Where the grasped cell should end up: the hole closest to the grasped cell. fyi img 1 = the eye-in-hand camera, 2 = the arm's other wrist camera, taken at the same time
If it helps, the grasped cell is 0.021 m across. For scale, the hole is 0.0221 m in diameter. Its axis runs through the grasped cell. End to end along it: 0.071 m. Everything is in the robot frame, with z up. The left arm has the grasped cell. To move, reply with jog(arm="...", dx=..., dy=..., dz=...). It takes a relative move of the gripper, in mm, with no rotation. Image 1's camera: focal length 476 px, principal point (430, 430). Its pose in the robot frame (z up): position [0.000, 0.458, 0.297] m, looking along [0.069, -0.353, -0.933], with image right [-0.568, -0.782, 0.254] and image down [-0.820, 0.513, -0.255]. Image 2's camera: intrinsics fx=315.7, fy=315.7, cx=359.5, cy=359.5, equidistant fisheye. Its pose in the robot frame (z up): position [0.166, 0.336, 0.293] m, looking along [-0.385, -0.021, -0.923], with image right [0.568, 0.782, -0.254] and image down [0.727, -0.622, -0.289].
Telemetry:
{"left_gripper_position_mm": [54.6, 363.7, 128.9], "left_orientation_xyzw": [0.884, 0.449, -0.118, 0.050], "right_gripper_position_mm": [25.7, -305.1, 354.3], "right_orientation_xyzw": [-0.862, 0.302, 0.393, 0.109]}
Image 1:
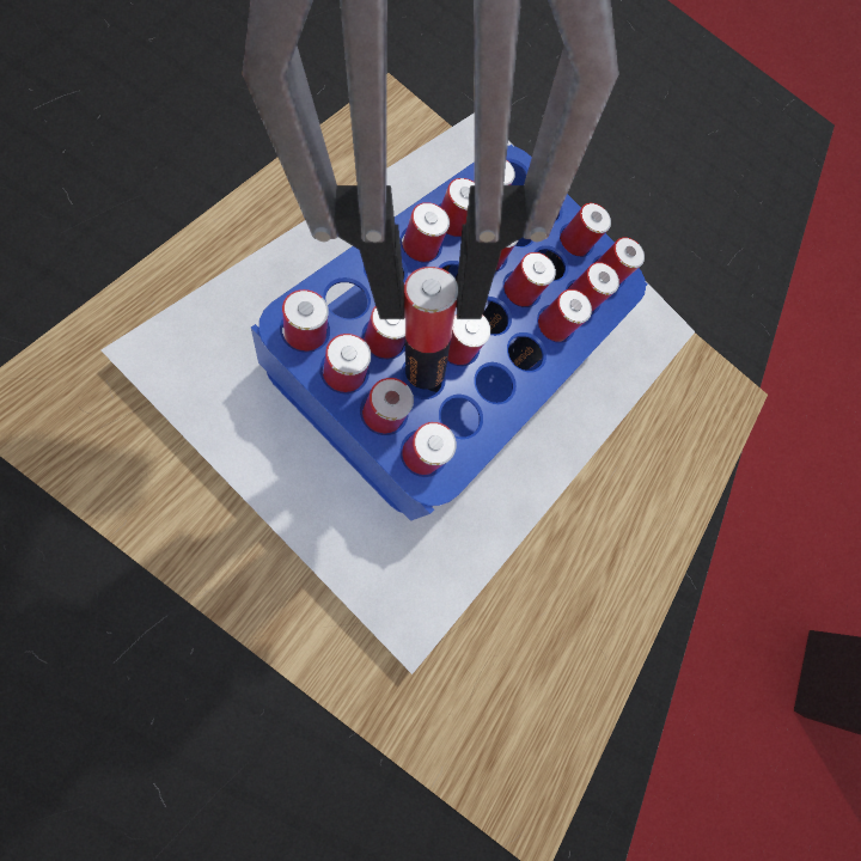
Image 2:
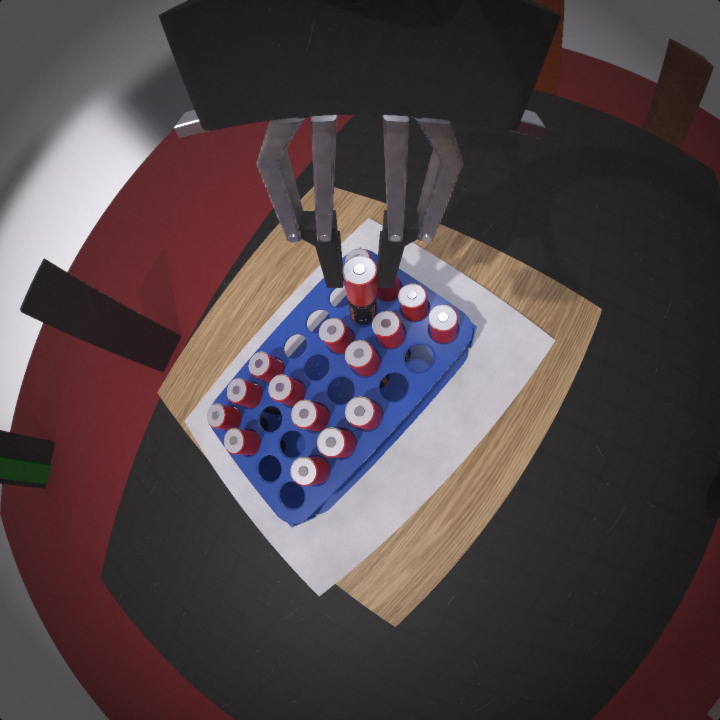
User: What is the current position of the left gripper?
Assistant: [54.6, 363.7, 128.9]

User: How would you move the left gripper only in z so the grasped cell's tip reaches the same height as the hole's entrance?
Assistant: jog(arm="left", dx=0.0, dy=0.0, dz=-5.0)

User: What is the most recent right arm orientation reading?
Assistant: [-0.862, 0.302, 0.393, 0.109]
